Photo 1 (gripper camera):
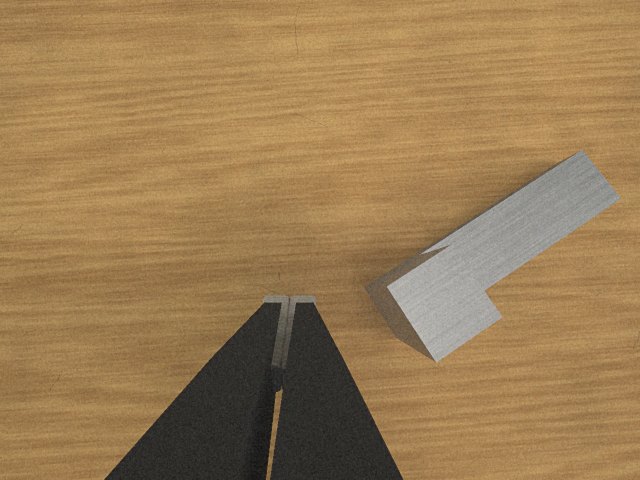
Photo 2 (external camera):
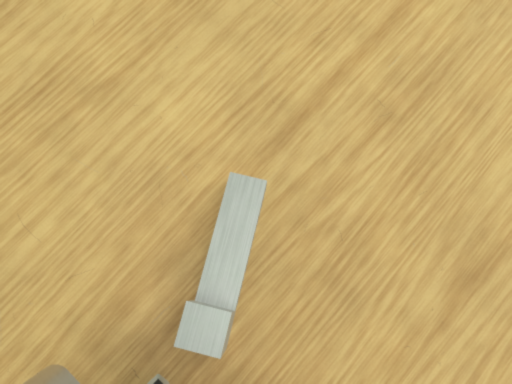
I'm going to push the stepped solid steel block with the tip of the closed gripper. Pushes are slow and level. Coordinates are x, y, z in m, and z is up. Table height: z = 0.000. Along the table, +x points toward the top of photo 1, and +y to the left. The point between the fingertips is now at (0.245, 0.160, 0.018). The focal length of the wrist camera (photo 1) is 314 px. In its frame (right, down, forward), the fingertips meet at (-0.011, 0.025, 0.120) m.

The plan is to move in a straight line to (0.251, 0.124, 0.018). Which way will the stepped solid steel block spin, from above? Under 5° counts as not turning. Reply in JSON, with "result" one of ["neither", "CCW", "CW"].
{"result": "neither"}

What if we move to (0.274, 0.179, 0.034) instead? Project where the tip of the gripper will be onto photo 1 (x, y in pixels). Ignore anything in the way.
(231, 224)

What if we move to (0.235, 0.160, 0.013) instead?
(291, 332)

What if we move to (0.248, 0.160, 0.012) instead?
(291, 299)
